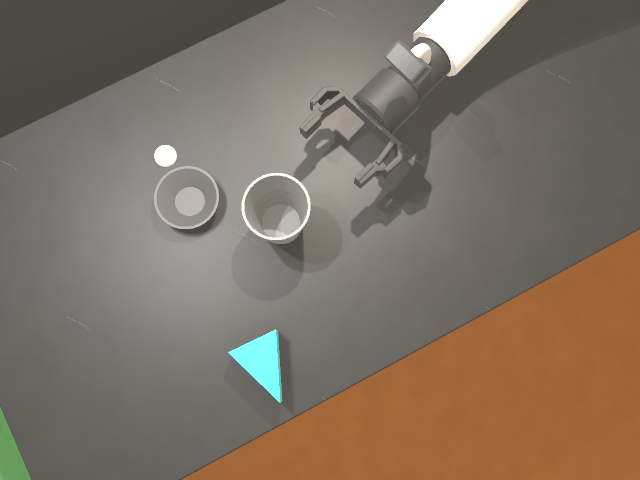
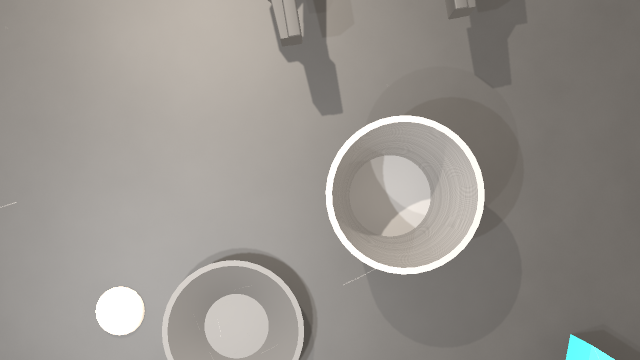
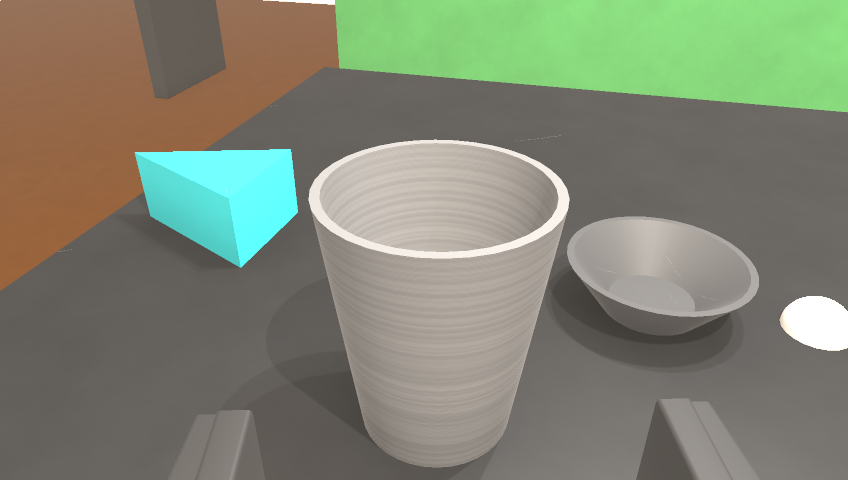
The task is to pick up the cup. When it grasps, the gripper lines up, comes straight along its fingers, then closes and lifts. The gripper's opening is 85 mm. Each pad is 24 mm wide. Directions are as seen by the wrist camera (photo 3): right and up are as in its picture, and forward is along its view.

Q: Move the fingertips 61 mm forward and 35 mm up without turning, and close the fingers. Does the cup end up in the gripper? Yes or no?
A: No
